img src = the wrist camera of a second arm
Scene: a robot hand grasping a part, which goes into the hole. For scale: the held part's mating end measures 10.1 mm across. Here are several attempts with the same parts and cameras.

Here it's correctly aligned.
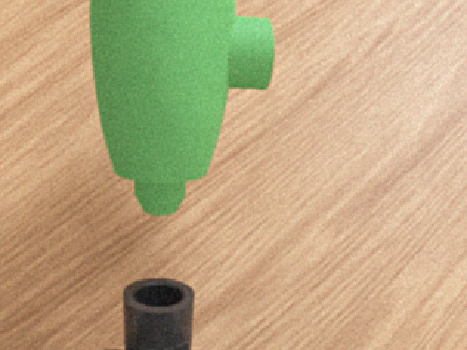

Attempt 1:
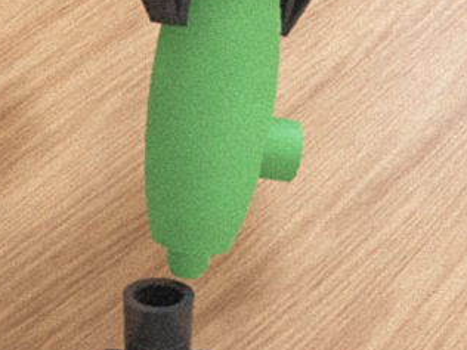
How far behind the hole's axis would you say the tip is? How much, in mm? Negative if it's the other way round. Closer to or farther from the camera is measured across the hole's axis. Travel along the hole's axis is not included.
+8.6

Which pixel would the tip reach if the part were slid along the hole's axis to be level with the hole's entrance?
(185, 276)

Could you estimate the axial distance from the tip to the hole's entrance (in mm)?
0.8 mm

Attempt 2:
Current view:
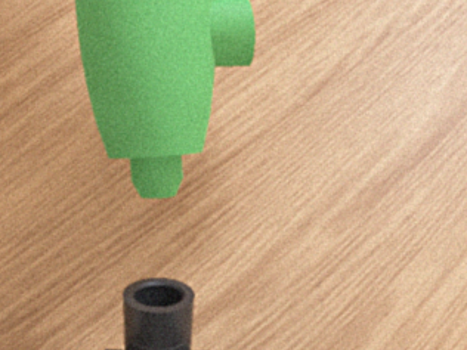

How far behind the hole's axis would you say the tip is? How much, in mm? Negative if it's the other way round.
-1.3

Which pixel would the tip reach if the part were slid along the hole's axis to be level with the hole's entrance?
(156, 296)

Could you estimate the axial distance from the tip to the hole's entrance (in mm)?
22.3 mm

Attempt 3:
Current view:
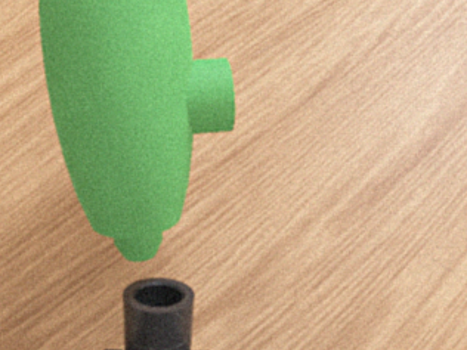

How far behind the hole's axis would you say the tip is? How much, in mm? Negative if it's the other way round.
+0.1

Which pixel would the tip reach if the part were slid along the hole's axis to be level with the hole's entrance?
(140, 293)

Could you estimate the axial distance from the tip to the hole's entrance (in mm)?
9.3 mm

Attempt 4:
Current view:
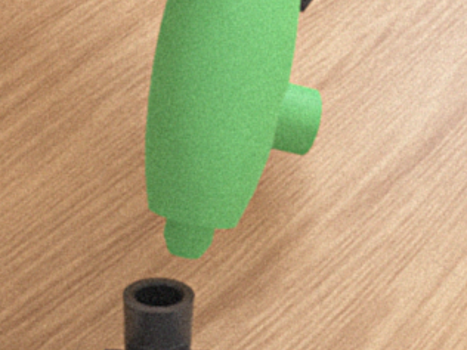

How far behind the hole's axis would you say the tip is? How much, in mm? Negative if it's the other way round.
-0.7

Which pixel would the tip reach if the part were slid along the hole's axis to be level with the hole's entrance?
(182, 296)

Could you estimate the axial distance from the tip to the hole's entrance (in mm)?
10.0 mm

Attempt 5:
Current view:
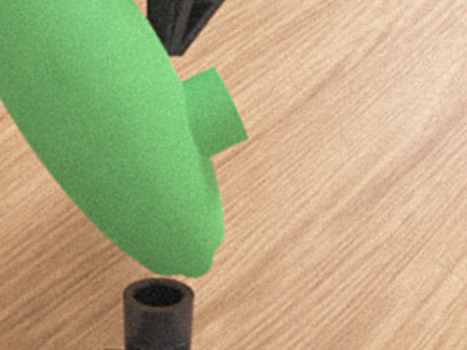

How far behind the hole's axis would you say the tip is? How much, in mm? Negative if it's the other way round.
+1.6

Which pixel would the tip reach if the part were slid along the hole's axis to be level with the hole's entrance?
(196, 291)

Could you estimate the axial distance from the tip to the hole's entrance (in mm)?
6.2 mm

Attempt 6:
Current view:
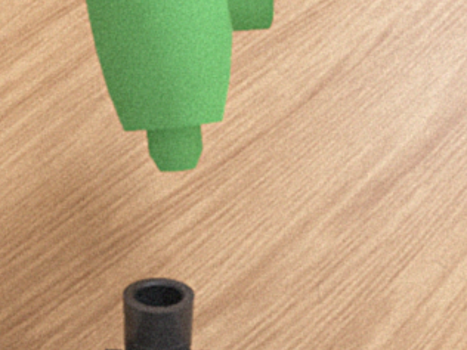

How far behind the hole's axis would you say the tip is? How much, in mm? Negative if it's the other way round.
-4.3

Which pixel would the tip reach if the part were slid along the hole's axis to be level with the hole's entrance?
(173, 304)

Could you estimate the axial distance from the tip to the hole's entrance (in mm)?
28.5 mm

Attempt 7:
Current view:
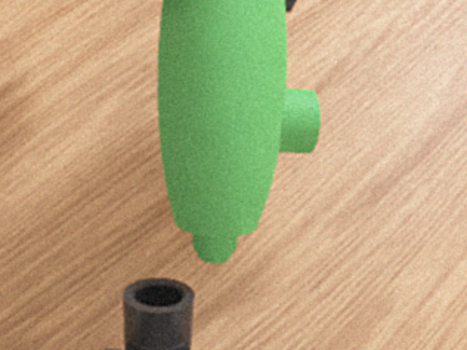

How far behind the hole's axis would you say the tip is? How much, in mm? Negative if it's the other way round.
+7.7

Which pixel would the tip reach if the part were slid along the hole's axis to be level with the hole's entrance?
(212, 279)

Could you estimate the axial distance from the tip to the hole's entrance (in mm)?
5.5 mm
